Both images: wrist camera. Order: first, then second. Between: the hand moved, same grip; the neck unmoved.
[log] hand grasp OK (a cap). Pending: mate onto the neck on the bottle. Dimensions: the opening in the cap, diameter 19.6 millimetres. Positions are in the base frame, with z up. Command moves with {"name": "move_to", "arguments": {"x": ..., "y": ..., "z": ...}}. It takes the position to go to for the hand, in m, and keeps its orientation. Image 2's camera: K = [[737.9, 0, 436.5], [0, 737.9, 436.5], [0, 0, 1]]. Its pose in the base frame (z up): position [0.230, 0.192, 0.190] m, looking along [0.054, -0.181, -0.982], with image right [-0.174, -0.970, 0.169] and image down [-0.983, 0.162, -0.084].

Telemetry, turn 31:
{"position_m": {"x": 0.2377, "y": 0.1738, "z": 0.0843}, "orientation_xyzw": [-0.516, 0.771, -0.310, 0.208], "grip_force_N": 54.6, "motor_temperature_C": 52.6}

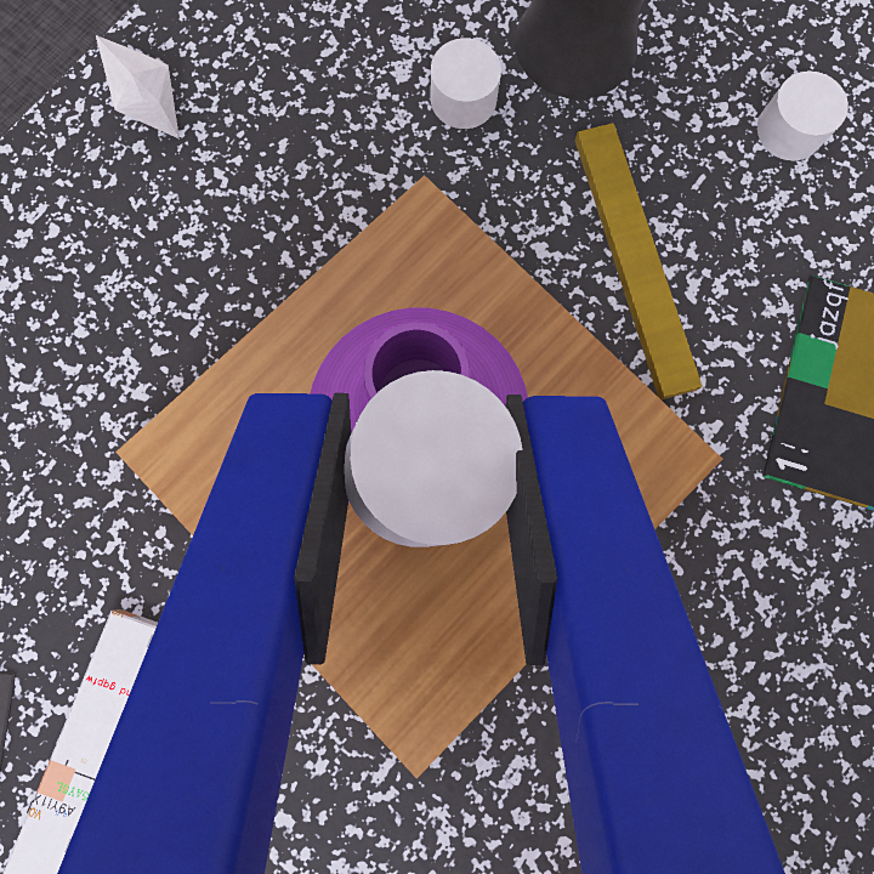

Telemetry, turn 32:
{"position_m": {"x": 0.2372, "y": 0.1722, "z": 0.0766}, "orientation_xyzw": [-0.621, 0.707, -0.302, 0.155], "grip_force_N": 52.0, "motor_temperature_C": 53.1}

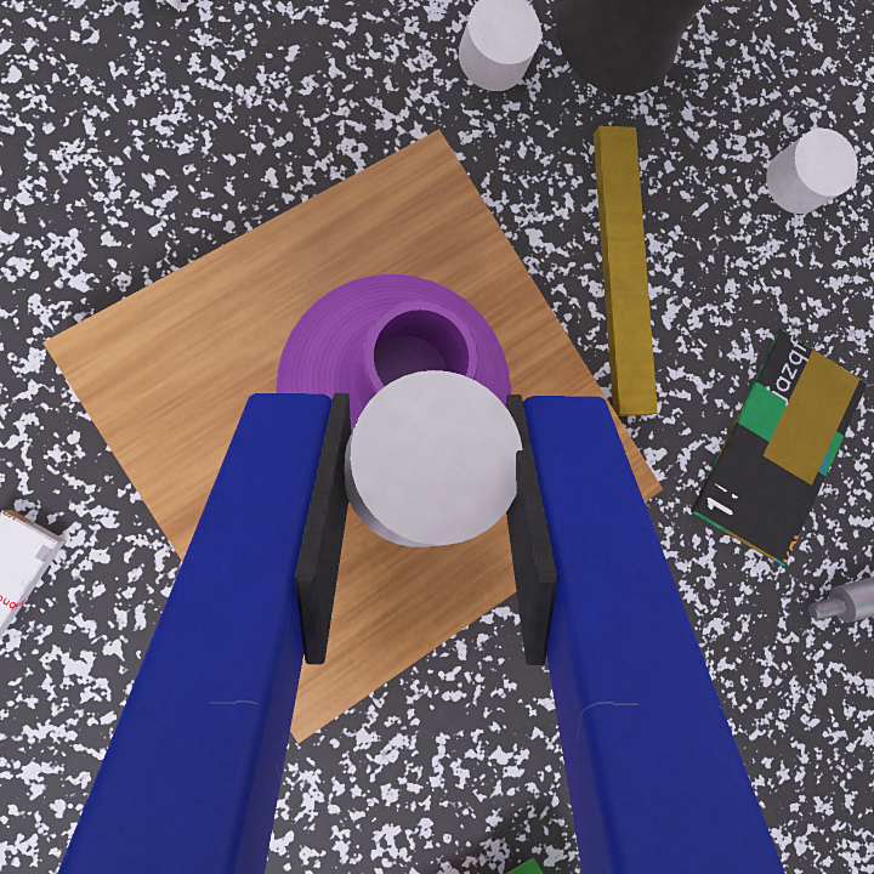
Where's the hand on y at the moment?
0.1722
